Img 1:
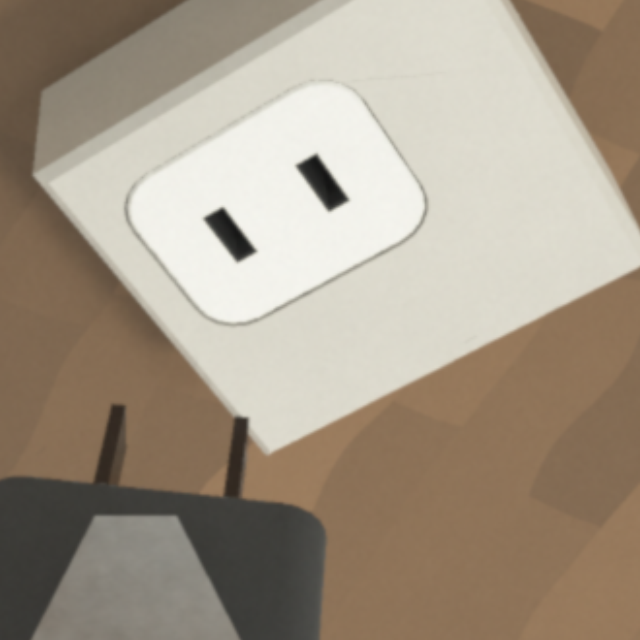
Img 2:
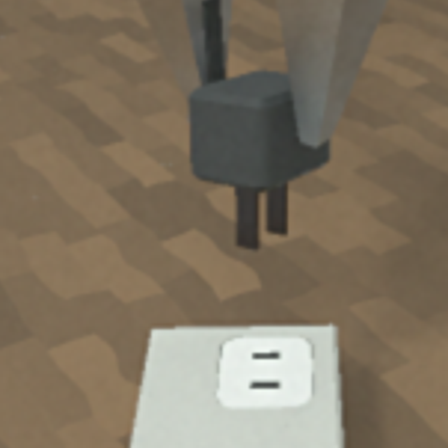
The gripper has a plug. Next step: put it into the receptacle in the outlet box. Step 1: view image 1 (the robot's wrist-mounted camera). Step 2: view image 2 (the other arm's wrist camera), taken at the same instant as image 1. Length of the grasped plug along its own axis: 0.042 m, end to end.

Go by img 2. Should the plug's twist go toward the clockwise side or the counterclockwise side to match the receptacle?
counterclockwise
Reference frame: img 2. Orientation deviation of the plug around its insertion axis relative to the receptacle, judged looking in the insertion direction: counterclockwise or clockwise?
clockwise
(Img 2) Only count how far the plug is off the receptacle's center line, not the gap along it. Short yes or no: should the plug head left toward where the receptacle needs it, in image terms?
Yes
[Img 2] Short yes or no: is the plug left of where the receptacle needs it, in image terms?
No
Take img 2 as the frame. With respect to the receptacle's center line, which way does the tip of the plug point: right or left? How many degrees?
Left, 2°
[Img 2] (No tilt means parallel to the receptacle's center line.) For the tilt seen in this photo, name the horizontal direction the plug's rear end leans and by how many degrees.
Right, 2°
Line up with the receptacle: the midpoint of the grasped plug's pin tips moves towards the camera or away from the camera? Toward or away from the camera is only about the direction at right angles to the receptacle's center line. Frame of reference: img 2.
Towards
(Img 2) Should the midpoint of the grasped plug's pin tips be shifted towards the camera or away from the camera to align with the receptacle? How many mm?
Towards, 14.2 mm
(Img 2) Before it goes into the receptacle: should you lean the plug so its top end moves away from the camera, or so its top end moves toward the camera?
toward
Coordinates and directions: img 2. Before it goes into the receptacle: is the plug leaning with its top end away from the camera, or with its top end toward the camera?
away
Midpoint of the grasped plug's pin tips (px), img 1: (180, 430)
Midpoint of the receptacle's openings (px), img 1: (276, 209)
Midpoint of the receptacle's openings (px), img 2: (265, 369)
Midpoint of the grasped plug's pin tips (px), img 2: (262, 241)
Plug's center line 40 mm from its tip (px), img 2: (260, 89)
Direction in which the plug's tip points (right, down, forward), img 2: [0.01, 0.90, 0.44]
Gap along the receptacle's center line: 30.8 mm
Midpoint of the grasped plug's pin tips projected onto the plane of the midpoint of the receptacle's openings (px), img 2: (267, 338)
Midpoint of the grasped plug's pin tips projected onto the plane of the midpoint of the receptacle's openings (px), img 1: (174, 265)
